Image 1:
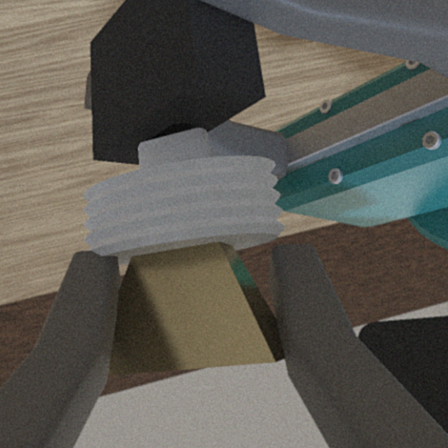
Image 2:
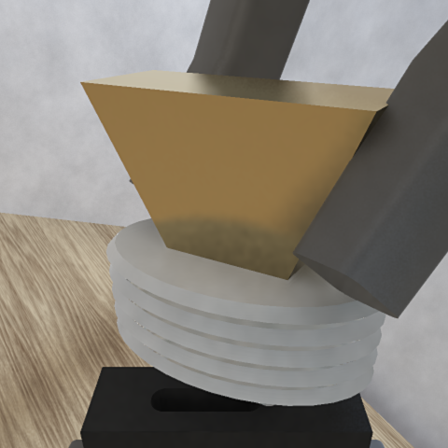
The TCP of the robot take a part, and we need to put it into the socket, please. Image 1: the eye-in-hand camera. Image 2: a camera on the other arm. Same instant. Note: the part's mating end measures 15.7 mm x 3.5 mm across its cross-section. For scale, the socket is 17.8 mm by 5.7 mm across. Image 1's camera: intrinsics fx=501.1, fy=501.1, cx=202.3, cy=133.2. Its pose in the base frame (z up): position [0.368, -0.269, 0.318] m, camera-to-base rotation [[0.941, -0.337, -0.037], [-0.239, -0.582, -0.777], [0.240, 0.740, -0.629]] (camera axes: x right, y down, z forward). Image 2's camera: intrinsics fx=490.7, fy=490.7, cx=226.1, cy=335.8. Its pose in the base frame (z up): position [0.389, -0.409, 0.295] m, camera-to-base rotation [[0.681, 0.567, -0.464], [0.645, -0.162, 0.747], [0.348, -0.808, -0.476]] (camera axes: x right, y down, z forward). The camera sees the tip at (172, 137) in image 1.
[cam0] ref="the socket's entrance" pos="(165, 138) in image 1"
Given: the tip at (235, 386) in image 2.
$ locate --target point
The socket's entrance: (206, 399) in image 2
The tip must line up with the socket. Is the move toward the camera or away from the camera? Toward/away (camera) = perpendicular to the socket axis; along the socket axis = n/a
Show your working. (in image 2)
Image 2: tip at (235, 386), socket at (206, 399)
Image 1: tip at (172, 137), socket at (165, 138)
Let g be the gap along the axis, d the offset away from image 2's camera, and s the offset to the right in image 2
s ≈ 4.8 mm
In image 2 it looks 2.0 mm out along the axis: 0.75 g + 0.67 d - 0.03 s = 2.0
In image 1 it looks 0.0 mm out along the axis: 0.94 g - 0.19 d - 0.3 s = 0.0
Solving: g = 1.8 mm, d = 1.2 mm
Answer: toward

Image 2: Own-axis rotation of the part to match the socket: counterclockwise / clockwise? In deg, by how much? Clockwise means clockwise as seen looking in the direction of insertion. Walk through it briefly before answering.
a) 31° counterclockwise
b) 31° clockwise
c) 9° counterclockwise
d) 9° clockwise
Across its tip, its midline runs from (197, 371) to (276, 402)
Matched to the socket, that would run from (189, 386) to (281, 386)
So it's rolled about 31° clockwise
Answer: a

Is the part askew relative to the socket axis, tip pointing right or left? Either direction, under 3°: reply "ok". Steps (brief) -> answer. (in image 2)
Tip at (235, 386)
30 mm back along its center line: (238, 205)
If it were straight, that would be at (238, 205)
The difference has a component of 0.0 px left
At about 7.86 px/mm, that's 0.0 / 7.86 = 0.0 mm
Its back end leans asin(0.0 / 30) = 0° that way
Answer: ok

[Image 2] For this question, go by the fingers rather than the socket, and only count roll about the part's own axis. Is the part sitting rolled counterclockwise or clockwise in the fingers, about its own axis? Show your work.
Across its tip, its midline runs from (197, 371) to (276, 402)
Square in the fingers, that would run from (210, 362) to (263, 412)
So it's rolled about 25° counterclockwise
Answer: counterclockwise
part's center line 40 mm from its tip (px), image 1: (189, 343)
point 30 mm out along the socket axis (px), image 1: (176, 279)
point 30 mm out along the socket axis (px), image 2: (200, 222)
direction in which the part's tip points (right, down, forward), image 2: [0.00, 0.82, 0.57]
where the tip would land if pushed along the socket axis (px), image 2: (235, 394)
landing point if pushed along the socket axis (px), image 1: (171, 129)
